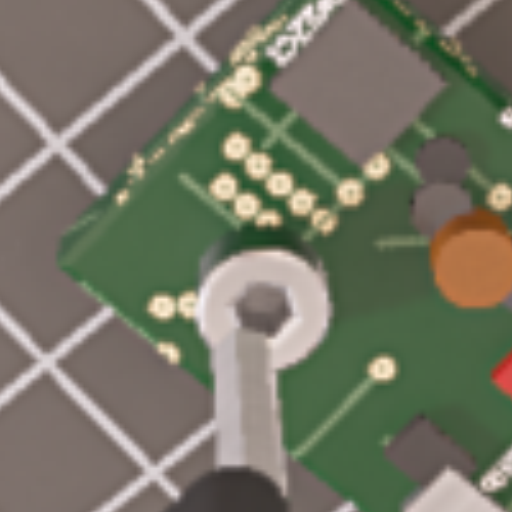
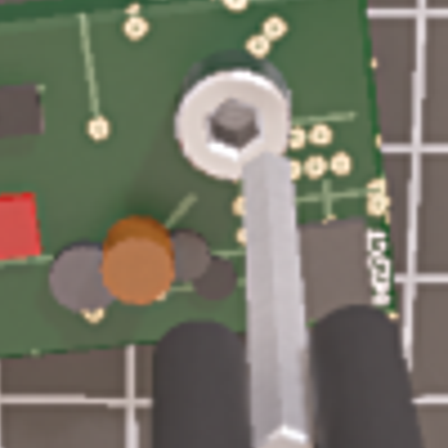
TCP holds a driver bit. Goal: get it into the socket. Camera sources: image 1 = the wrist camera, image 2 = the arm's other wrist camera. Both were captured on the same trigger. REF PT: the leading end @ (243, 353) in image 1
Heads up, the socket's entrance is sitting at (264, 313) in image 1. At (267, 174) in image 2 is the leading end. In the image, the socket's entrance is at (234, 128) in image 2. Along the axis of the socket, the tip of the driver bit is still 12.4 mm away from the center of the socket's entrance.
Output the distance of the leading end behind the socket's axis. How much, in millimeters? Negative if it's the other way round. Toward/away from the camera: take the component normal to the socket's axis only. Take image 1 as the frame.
-2

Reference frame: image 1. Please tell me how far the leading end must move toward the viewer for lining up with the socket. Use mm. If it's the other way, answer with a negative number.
-2

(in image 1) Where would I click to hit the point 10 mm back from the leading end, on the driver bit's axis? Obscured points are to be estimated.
(247, 407)

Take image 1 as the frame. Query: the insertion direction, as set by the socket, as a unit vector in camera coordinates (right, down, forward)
[0.02, -0.32, 0.95]

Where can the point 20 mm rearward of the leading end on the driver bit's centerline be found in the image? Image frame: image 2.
(273, 267)

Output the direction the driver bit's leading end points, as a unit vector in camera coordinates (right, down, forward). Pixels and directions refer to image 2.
[0.03, -0.30, 0.95]

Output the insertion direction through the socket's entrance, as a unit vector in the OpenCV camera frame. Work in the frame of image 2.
[0.03, -0.31, 0.95]

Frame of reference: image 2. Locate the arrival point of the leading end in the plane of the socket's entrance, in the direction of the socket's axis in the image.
(263, 124)

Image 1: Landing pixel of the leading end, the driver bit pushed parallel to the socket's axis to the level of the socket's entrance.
(238, 294)

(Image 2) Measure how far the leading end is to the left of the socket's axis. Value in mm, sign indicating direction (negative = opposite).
-3

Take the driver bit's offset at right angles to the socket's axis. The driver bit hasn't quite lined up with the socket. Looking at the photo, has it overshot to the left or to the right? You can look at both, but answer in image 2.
It has overshot to the right.
